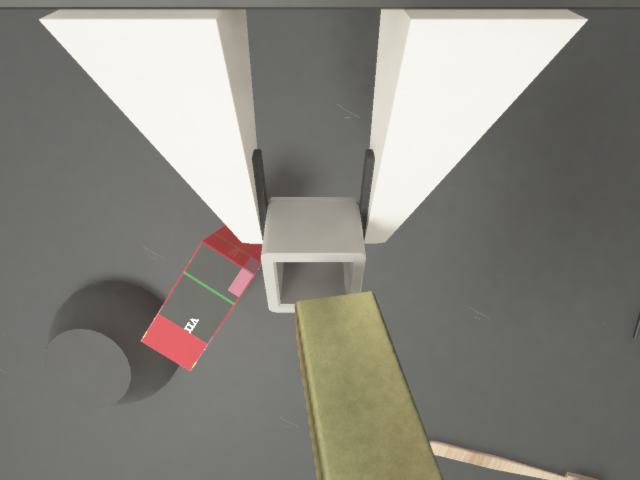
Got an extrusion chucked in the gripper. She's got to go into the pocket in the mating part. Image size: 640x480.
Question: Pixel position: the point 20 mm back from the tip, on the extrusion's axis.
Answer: x=352, y=395

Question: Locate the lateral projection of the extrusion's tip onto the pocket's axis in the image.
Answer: x=313, y=325

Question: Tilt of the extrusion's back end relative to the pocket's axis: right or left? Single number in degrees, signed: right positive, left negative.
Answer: 10

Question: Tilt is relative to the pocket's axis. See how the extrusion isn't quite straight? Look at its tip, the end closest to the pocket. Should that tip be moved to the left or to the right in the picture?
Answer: Right

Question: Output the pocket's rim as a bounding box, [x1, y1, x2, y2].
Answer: [275, 263, 351, 306]

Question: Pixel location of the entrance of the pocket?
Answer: x=313, y=286

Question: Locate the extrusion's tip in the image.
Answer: x=333, y=320

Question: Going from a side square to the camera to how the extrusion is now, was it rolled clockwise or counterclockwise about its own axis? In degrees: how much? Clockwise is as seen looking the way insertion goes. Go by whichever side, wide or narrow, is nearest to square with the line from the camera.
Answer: 10 deg clockwise

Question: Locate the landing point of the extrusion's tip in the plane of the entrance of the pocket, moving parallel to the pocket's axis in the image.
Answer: x=332, y=281

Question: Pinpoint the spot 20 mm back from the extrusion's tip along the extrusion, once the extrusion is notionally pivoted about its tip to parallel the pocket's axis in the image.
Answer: x=337, y=399

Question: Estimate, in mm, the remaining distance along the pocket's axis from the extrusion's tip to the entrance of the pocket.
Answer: 12.7 mm

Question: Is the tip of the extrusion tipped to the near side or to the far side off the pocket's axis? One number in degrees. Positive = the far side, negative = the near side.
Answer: 4

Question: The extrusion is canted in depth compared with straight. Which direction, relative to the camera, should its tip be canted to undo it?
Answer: Toward the camera

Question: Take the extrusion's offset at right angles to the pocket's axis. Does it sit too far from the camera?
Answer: No.

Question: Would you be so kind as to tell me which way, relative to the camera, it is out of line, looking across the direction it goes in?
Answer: Toward the camera

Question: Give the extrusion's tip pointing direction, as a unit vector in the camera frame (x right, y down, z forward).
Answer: [-0.16, -0.66, 0.74]
